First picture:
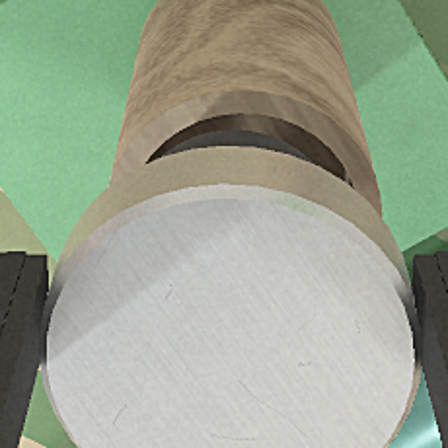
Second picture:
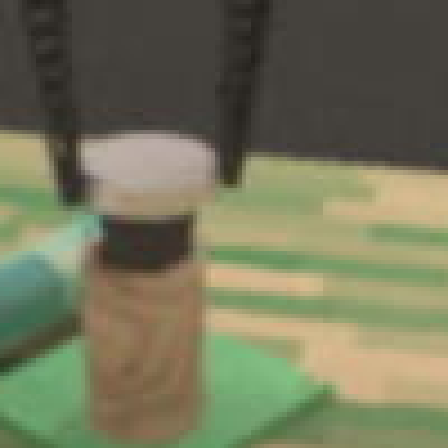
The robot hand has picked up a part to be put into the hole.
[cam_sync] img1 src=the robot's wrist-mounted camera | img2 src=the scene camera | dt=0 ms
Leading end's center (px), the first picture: [234, 222]
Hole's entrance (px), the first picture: [243, 219]
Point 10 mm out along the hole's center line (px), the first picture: [244, 262]
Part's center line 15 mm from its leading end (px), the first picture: [232, 293]
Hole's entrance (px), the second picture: [143, 249]
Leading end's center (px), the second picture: [147, 245]
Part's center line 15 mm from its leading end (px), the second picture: [147, 197]
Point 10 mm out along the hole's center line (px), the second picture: [142, 218]
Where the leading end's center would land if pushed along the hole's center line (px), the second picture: [147, 250]
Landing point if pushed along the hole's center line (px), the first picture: [234, 216]

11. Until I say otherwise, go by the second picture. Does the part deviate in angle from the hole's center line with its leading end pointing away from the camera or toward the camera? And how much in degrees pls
1° toward

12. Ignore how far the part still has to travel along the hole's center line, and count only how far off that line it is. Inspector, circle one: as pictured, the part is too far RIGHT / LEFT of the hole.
Right

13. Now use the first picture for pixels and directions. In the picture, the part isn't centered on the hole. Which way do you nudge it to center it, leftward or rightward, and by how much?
Rightward, 1.1 mm
